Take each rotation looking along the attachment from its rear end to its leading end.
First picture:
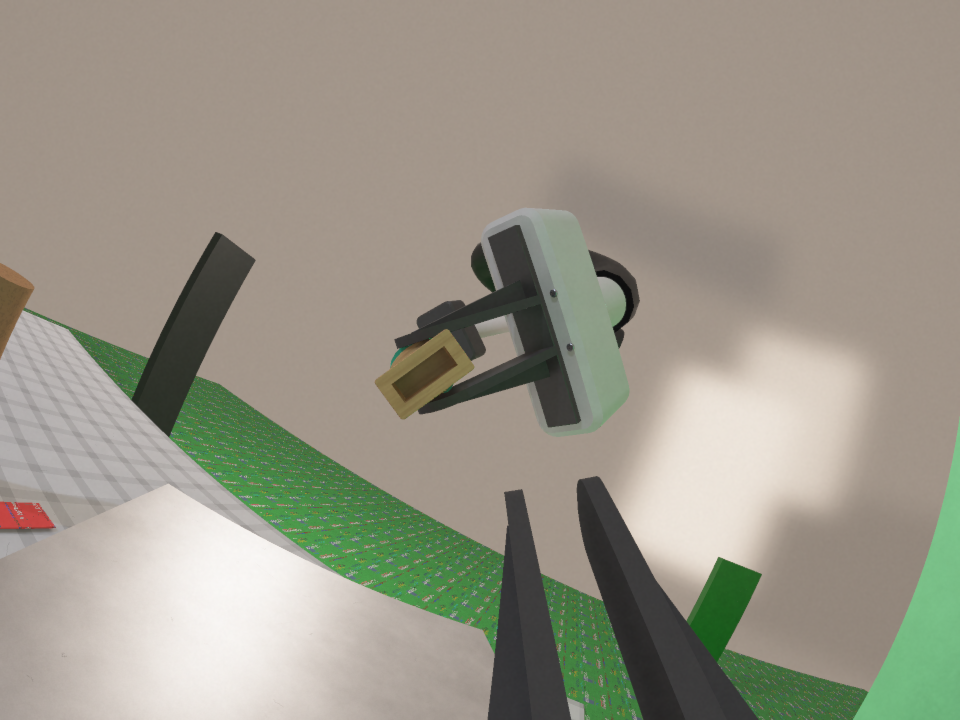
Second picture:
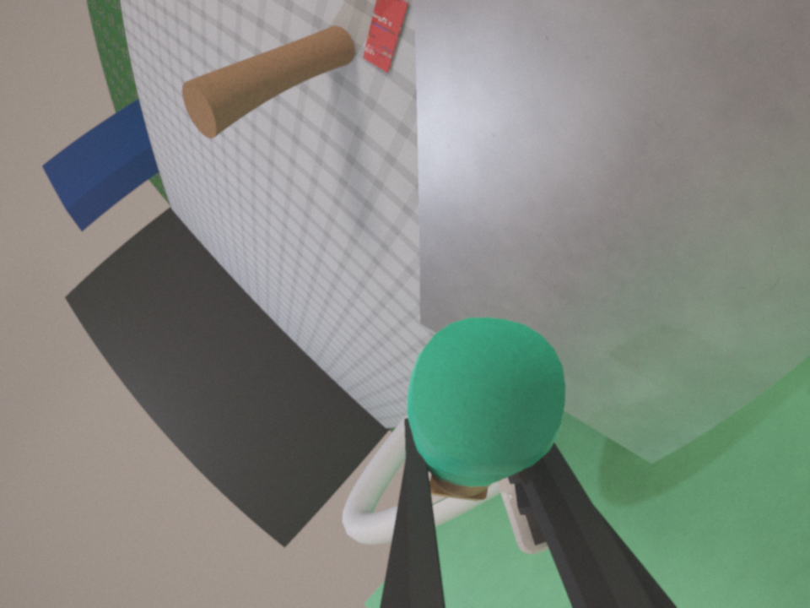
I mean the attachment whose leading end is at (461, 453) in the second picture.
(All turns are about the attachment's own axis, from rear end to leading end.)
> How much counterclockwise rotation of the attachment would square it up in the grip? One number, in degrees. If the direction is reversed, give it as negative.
18

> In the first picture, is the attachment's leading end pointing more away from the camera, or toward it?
toward
